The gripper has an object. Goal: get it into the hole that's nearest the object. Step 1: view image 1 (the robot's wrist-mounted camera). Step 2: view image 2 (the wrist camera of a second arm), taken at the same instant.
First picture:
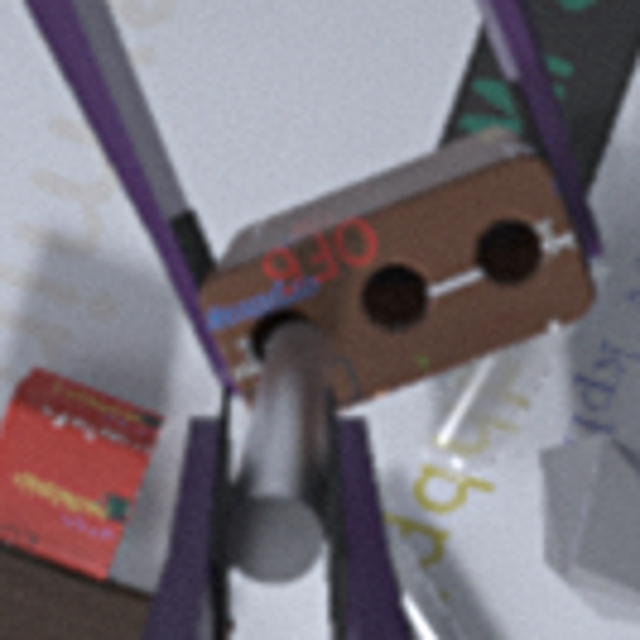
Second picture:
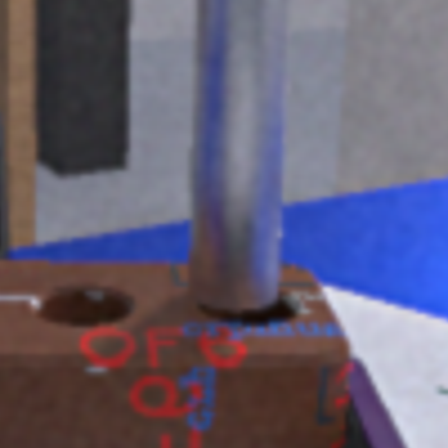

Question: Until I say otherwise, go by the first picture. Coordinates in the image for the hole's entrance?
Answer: (283, 340)
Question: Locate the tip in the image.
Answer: (299, 355)
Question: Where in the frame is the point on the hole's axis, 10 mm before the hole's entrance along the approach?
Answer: (278, 359)
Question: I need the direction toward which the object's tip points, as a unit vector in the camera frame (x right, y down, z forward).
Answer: [0.00, -0.22, 0.98]
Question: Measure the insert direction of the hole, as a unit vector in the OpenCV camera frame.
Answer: [0.02, -0.21, 0.98]
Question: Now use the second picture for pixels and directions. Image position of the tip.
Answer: (233, 292)
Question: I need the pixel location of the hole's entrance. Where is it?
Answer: (249, 304)
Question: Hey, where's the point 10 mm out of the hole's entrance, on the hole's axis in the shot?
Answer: (254, 215)
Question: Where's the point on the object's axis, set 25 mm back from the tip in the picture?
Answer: (241, 65)
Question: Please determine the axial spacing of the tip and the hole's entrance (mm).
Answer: 0 mm
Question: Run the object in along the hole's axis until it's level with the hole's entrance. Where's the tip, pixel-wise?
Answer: (233, 294)
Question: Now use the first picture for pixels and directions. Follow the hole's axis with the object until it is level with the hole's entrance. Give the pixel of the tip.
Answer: (299, 354)
